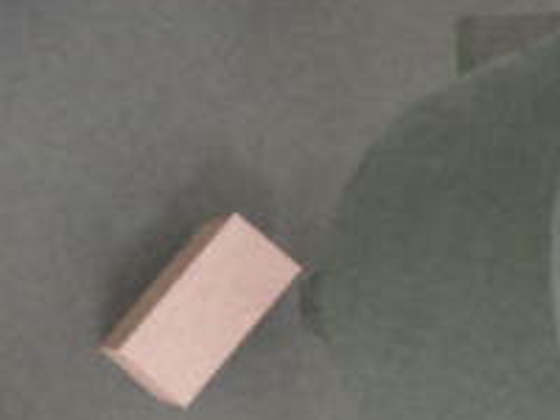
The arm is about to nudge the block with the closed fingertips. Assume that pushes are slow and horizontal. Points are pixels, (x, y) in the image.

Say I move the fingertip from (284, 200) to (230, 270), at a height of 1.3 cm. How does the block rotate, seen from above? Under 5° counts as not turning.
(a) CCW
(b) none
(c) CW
b
